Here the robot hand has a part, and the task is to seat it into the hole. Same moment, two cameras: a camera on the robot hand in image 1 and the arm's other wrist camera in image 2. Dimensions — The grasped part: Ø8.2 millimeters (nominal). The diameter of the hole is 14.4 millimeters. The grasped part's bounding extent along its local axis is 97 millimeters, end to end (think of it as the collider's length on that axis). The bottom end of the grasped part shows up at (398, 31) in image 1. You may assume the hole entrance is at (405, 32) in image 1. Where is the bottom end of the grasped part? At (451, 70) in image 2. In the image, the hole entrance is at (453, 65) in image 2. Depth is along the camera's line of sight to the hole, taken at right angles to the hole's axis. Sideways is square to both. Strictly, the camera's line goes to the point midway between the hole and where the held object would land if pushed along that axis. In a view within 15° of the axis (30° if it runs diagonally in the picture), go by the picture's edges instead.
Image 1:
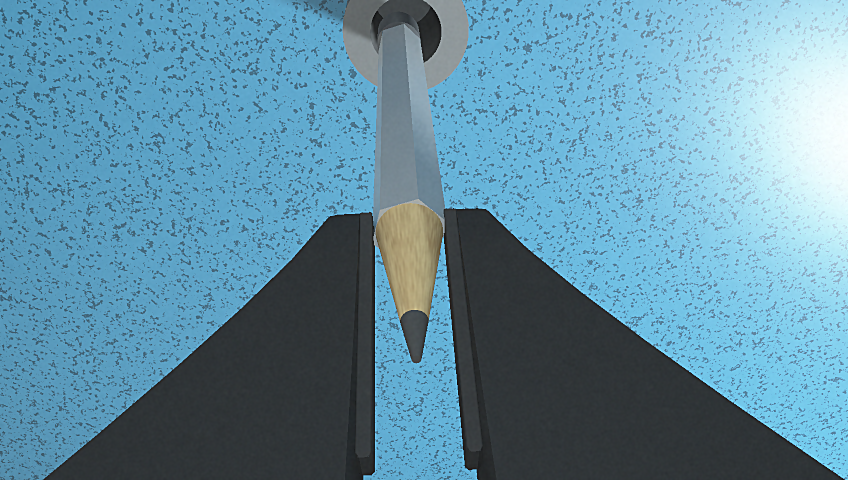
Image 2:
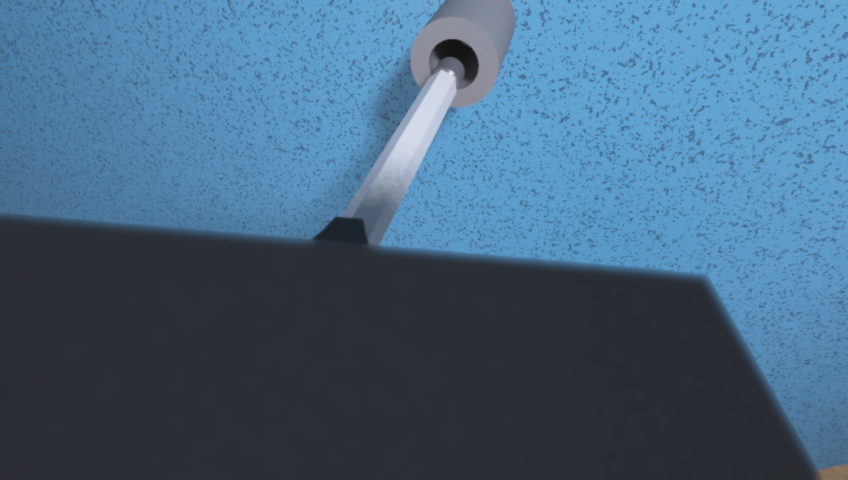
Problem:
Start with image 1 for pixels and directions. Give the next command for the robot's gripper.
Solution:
It's lined up and straight, so guide it straight in.
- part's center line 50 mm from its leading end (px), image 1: (403, 129)
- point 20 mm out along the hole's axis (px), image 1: (408, 63)
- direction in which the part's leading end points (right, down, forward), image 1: [-0.05, -0.53, 0.85]
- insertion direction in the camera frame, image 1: [-0.05, -0.52, 0.85]
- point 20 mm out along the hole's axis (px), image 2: (435, 96)
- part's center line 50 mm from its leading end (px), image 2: (396, 167)
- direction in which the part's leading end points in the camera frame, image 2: [0.27, -0.66, 0.70]
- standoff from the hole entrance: 0 mm
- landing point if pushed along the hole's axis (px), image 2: (451, 70)
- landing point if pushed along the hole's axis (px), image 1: (398, 31)
